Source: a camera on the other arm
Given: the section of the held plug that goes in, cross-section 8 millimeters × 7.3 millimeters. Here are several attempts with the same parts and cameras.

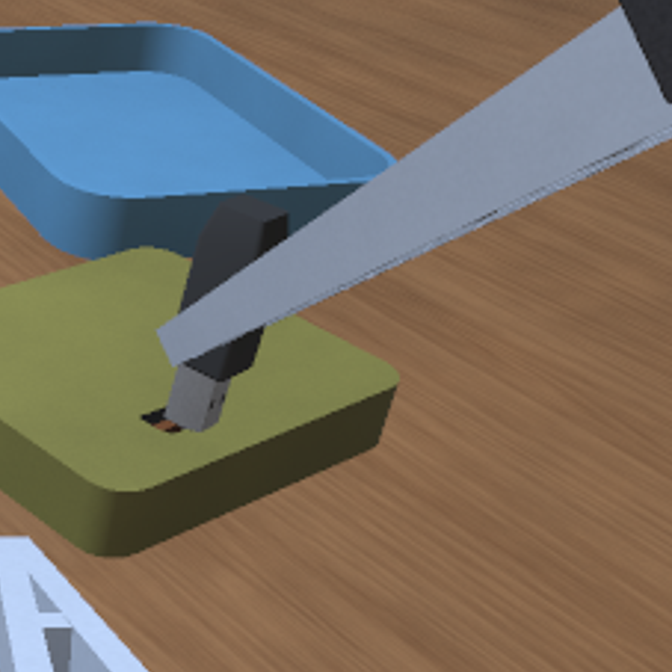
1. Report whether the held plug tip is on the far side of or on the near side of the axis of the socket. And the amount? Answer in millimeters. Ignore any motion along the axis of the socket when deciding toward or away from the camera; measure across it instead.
Near side, 1.6 mm
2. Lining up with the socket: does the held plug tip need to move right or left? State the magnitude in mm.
Left, 4.1 mm
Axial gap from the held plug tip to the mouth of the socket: 1.7 mm

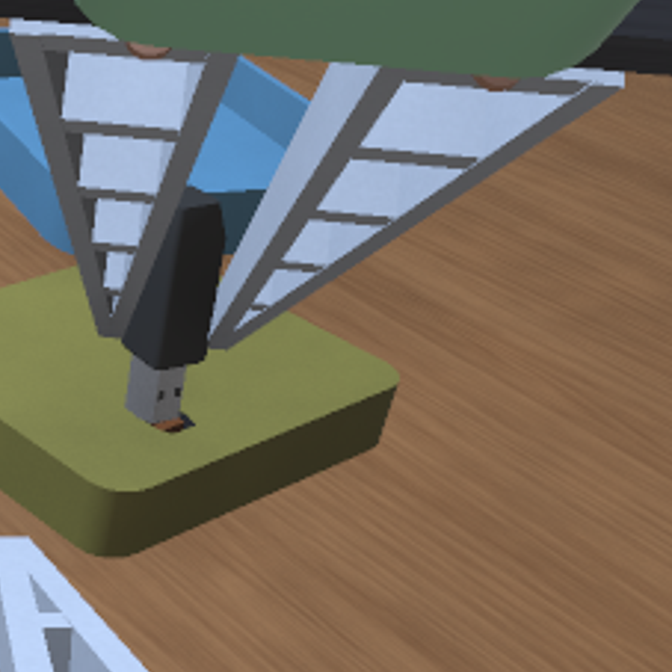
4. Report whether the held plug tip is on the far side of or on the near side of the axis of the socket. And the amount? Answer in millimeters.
Near side, 1.6 mm
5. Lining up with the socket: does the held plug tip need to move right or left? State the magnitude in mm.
Right, 2.9 mm
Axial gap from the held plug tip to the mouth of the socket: 1.8 mm

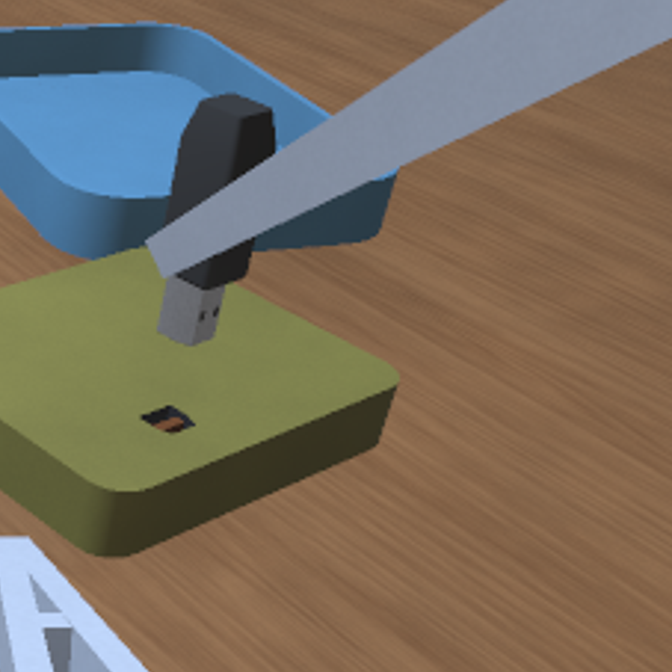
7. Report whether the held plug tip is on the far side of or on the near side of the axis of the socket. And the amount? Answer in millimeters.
0.0 mm
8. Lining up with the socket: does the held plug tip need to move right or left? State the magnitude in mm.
Right, 0.1 mm
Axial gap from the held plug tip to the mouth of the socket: 17.6 mm

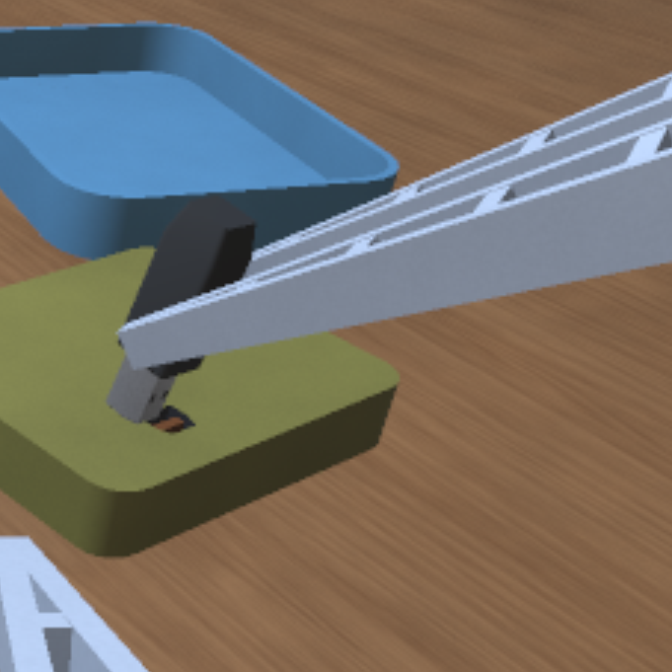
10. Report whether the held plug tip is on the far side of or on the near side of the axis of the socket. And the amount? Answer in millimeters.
Near side, 3.5 mm
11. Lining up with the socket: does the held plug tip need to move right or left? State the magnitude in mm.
Right, 6.7 mm
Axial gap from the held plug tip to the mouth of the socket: 2.8 mm

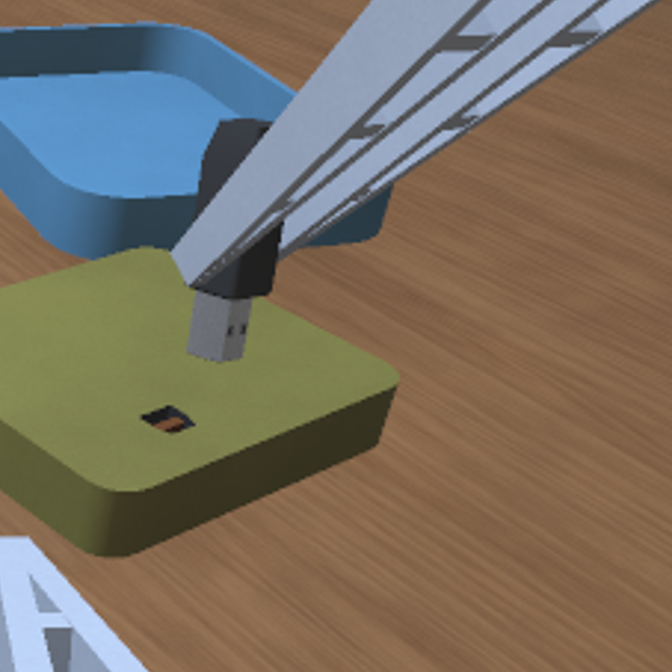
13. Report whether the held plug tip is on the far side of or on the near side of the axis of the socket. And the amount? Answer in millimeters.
Far side, 6.2 mm
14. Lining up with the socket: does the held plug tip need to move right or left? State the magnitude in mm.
Left, 5.7 mm
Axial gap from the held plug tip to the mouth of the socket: 11.5 mm

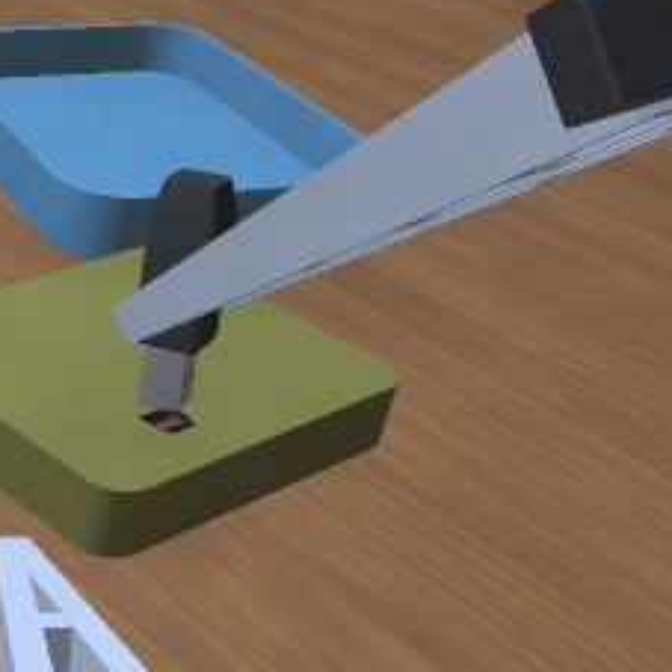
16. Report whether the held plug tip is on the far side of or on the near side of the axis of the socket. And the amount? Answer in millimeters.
Near side, 1.8 mm
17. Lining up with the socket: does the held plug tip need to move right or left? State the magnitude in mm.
Right, 1.4 mm
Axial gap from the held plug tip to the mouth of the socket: 4.7 mm

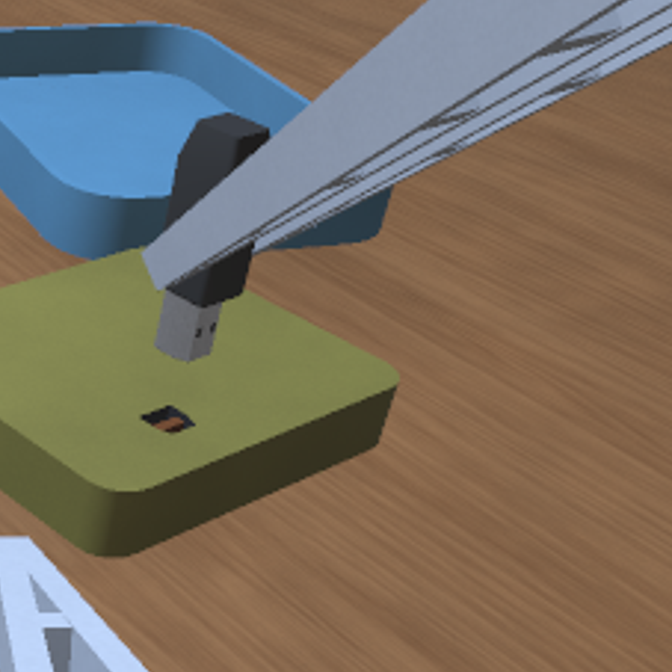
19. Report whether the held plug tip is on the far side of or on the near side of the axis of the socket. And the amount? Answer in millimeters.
0.0 mm
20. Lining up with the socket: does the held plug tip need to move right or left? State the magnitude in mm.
0.0 mm
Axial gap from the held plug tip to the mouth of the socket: 14.5 mm

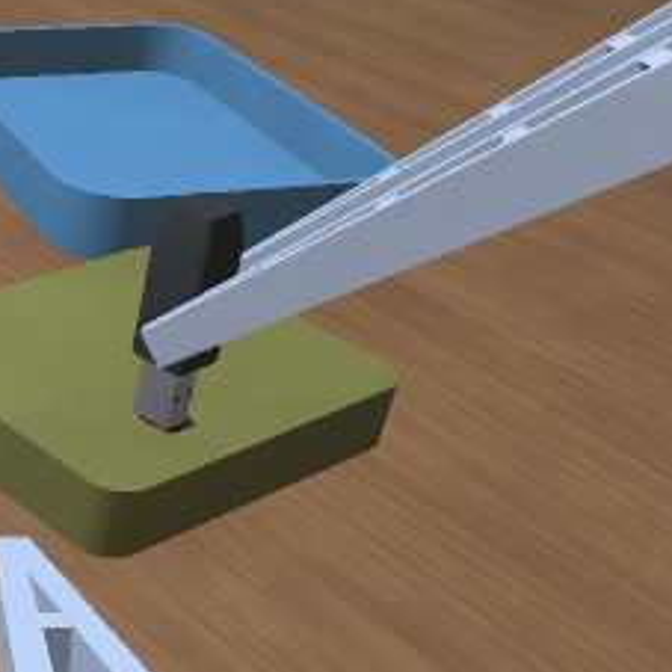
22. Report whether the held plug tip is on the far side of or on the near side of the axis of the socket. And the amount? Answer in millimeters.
Far side, 1.4 mm
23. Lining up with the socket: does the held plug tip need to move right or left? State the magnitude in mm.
Right, 1.5 mm
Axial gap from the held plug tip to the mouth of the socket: 0.2 mm
